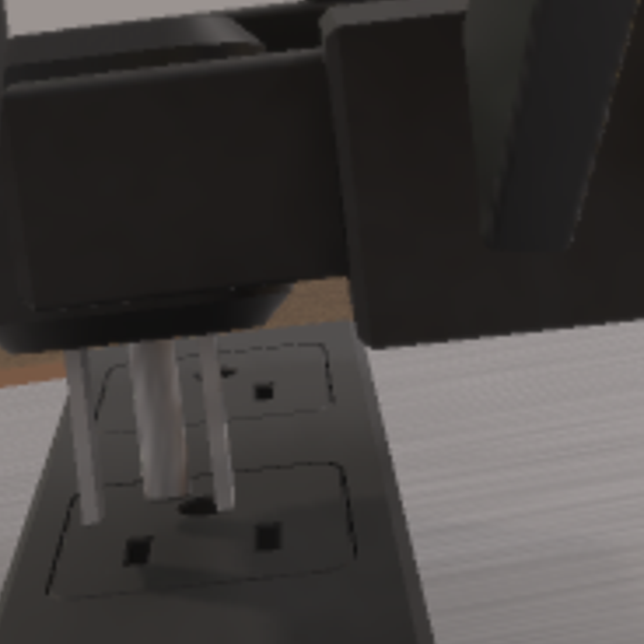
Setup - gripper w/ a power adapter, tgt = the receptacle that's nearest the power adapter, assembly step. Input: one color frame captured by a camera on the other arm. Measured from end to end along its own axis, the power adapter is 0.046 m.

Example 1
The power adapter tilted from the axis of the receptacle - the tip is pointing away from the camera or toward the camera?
Toward

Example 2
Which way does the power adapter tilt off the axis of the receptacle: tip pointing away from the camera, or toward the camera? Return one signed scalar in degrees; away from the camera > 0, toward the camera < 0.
-12

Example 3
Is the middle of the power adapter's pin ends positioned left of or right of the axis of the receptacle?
Left

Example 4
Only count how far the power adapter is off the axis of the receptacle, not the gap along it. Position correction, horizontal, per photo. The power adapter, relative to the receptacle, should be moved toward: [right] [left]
Right

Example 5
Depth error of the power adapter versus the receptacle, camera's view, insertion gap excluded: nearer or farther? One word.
nearer
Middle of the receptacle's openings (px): [204, 525]
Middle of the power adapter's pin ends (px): [164, 508]
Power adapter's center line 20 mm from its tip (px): [142, 306]
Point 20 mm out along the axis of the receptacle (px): [179, 334]
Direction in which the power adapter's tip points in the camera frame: [0.11, 0.99, 0.00]
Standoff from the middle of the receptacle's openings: 3.6 mm
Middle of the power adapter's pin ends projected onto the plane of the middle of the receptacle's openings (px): [169, 542]
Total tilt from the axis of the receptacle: 12°
